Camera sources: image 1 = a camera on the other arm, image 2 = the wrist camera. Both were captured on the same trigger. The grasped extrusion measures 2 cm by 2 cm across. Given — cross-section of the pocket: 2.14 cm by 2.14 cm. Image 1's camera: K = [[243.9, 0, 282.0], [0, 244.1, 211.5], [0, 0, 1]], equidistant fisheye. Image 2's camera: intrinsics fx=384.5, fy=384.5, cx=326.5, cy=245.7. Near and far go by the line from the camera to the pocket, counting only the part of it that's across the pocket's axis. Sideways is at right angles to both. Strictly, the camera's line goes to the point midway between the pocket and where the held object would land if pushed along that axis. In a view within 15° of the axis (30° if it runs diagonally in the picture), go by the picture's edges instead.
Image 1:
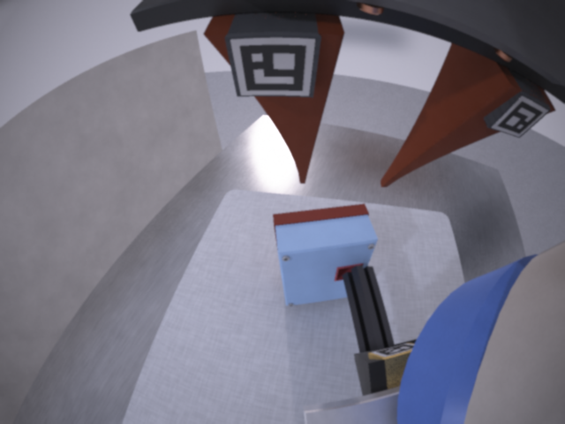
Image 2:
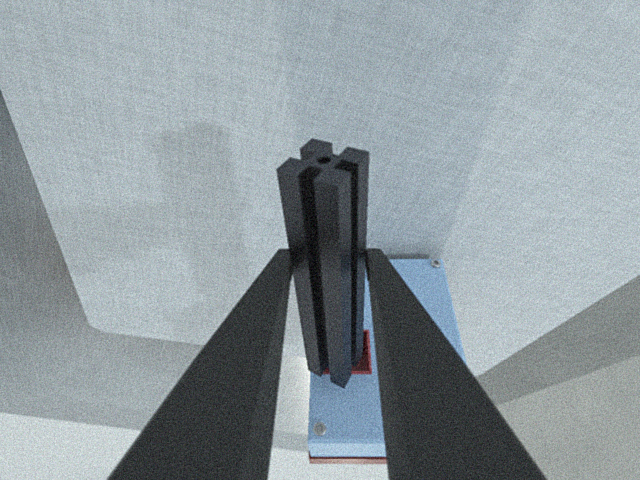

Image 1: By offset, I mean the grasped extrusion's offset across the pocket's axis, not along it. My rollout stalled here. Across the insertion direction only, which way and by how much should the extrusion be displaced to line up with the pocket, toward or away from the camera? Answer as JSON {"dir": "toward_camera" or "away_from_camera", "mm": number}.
{"dir": "away_from_camera", "mm": 5.8}

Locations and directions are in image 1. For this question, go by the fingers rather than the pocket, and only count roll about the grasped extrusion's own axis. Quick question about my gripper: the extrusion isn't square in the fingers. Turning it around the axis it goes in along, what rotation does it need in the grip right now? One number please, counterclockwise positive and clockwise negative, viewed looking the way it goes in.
29°

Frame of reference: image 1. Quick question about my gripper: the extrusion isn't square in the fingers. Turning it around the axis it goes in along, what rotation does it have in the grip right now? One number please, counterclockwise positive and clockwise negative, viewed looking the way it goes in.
-29°

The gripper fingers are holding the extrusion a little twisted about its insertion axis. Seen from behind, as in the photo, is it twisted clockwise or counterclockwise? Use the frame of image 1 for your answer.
Clockwise

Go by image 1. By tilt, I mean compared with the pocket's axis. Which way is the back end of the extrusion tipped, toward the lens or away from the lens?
Away from the lens

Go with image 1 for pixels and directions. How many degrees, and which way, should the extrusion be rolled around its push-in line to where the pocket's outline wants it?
29° counterclockwise.

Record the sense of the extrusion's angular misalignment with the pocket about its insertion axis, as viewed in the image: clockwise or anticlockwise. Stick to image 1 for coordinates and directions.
clockwise

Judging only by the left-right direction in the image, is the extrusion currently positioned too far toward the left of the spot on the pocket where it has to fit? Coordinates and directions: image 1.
No

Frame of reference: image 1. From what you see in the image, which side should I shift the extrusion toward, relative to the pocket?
The left
